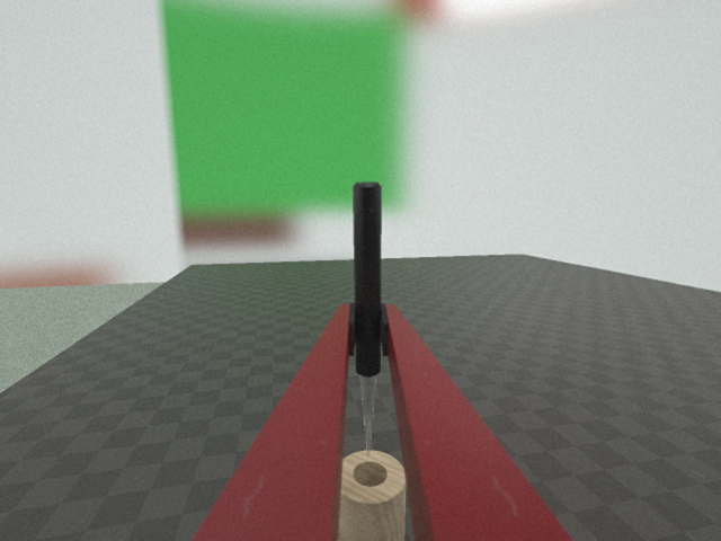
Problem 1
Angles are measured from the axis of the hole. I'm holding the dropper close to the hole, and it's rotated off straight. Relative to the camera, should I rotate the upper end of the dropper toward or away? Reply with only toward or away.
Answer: away
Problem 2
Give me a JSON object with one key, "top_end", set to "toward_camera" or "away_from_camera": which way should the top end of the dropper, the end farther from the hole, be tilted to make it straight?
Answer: {"top_end": "away_from_camera"}
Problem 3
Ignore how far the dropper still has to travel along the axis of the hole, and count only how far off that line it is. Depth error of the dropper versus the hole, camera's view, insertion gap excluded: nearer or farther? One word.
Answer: farther
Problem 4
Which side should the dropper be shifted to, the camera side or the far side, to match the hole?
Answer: The camera side, 6.6 mm.
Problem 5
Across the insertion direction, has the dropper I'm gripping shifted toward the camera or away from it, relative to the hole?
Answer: It has shifted away from the camera.
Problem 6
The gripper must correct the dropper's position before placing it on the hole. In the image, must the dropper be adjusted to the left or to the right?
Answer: To the right
